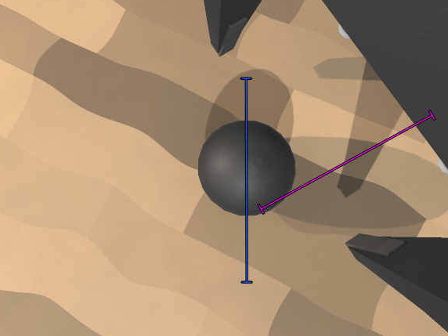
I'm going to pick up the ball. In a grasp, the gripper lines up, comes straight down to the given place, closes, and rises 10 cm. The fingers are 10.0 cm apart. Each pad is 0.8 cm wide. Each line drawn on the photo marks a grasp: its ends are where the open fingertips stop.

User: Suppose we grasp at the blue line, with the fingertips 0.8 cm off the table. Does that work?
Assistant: Yes
